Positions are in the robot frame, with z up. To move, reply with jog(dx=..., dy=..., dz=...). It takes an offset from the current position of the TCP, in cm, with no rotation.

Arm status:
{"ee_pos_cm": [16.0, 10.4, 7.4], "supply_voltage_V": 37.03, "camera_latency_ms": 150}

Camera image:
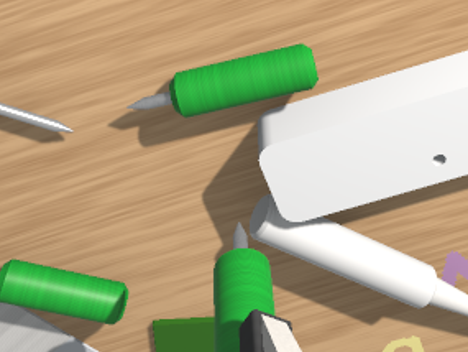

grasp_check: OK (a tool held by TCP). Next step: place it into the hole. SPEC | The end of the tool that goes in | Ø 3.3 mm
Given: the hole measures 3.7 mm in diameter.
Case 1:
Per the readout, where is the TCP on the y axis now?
10.4 cm

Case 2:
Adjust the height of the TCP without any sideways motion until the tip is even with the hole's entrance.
jog(dx=0.0, dy=0.0, dz=-2.2)

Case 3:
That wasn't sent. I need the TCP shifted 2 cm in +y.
jog(dx=0.0, dy=2.0, dz=0.0)
